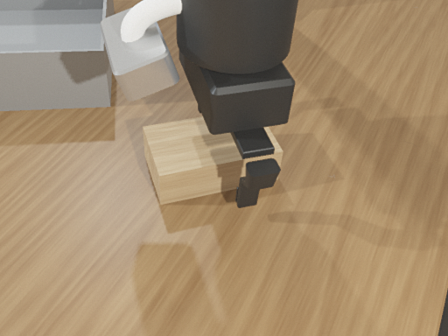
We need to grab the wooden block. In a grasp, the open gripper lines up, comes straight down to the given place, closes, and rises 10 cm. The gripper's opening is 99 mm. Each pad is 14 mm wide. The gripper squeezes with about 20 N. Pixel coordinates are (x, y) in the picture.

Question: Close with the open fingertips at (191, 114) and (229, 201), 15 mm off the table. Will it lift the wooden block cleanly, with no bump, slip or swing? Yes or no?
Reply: Yes
